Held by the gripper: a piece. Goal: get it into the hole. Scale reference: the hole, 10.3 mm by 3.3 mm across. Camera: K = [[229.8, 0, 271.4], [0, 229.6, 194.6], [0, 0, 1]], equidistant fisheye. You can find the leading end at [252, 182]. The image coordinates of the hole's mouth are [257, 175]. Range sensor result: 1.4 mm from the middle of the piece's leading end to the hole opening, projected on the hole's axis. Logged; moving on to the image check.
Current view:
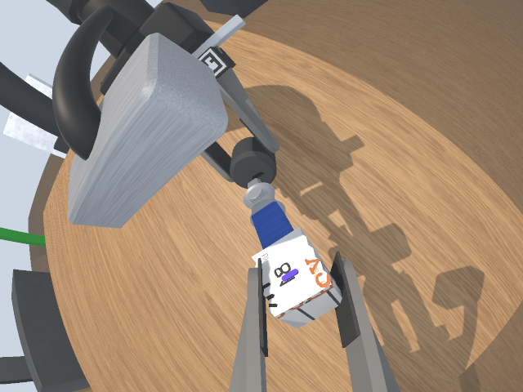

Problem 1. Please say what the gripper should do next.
Tilt the piece's rear end 13 deg to the left and 9 deg further from the camera, pivoting on its leading end. Twist it 8 deg anticlockwise, as seen from its rear end. Shift the piece 3.2 mm to the right and 4.2 mm nearer to the camera. Then slide it straight in.
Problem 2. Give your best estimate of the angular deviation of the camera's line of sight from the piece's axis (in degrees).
31 deg
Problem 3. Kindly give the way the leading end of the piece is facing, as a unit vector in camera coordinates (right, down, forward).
[-0.28, -0.51, 0.81]
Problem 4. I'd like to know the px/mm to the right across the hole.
1.5
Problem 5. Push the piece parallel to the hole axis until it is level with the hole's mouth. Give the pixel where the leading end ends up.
[252, 180]
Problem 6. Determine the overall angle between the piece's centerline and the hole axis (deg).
16 deg
